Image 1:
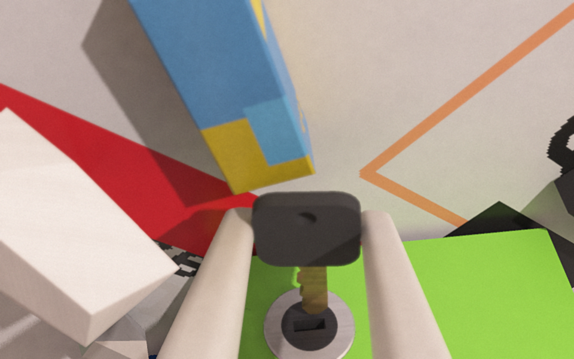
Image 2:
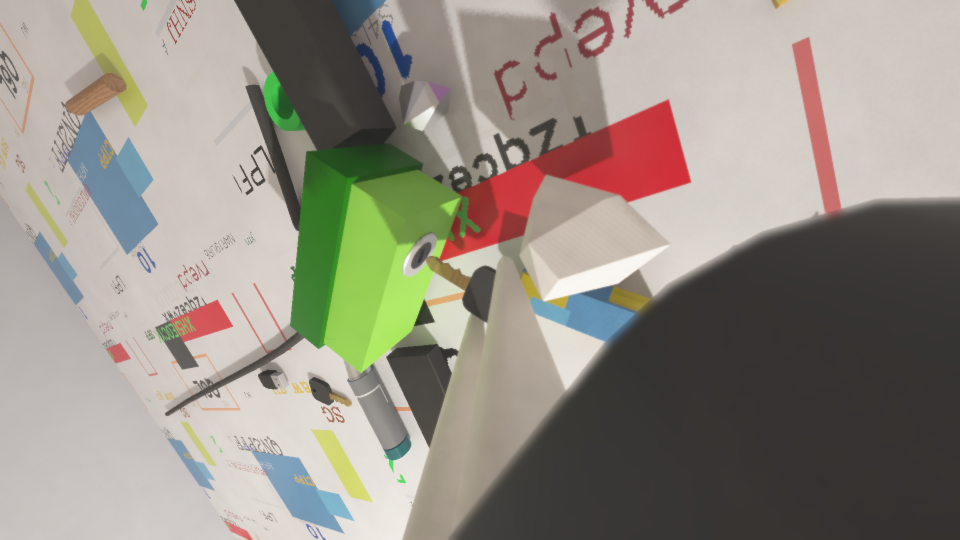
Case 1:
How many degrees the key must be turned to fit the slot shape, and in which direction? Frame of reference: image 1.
8° counterclockwise

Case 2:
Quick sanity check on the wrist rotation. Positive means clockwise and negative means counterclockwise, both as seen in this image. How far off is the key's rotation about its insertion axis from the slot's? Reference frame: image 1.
8°

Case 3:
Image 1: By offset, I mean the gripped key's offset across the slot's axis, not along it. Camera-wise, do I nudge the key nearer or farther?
nearer

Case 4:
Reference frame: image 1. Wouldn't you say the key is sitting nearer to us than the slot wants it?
No

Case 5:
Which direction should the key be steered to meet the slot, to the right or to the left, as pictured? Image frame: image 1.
It should be steered to the left.

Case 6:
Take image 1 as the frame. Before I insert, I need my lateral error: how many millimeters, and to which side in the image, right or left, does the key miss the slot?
0.8 mm, right

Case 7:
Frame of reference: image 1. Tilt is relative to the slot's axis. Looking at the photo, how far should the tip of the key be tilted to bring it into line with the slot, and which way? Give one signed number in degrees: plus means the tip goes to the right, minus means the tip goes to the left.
-3°
